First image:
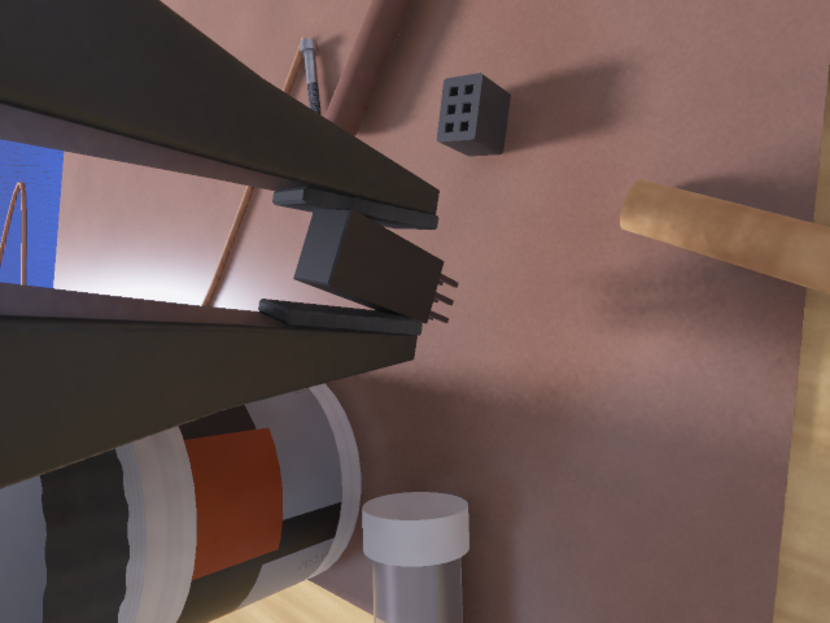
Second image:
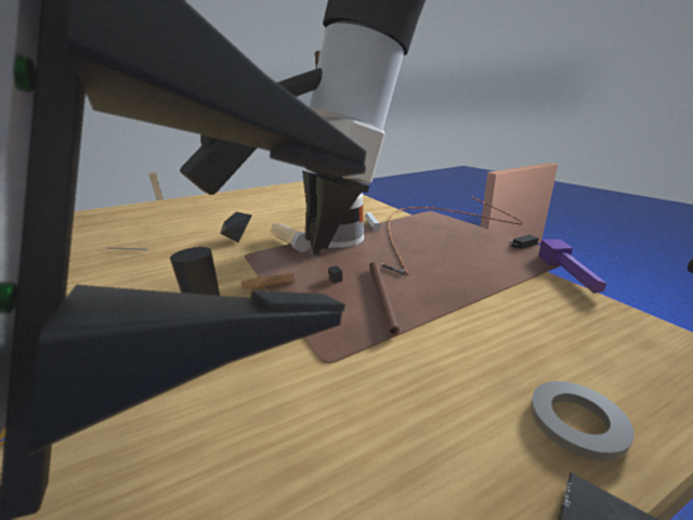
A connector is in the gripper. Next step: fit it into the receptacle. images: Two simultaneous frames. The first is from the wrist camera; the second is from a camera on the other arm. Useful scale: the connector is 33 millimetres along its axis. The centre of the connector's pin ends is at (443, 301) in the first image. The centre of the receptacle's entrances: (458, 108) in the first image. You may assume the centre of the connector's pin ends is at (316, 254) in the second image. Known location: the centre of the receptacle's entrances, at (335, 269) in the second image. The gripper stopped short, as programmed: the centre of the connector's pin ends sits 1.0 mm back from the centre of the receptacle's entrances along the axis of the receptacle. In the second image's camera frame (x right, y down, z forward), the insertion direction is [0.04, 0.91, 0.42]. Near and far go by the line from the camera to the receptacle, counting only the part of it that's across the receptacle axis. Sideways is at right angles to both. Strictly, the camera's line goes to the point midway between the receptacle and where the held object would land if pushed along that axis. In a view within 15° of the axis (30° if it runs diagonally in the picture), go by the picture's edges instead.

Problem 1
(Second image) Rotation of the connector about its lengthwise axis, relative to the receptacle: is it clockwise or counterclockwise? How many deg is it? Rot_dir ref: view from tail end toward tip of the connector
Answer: clockwise, 2 degrees
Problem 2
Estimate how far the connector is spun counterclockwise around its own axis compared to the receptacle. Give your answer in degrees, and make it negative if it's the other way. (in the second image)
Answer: -2
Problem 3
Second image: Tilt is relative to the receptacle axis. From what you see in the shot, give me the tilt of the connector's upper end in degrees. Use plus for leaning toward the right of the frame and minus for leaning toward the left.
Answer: 4°
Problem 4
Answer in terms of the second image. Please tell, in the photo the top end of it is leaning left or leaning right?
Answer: right
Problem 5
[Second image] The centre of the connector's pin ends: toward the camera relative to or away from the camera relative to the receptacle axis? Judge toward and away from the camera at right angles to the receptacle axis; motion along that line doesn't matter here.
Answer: away
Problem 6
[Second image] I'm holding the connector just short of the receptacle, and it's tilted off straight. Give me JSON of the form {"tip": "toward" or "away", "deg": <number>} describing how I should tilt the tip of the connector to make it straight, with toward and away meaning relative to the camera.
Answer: {"tip": "toward", "deg": 11}
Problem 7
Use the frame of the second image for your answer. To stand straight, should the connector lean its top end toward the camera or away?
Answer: away
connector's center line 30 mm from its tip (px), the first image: (337, 251)
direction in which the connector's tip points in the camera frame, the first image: [0.57, 0.23, 0.79]
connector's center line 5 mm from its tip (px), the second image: (316, 250)
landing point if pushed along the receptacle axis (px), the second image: (316, 255)
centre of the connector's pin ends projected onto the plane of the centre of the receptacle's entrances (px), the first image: (446, 301)
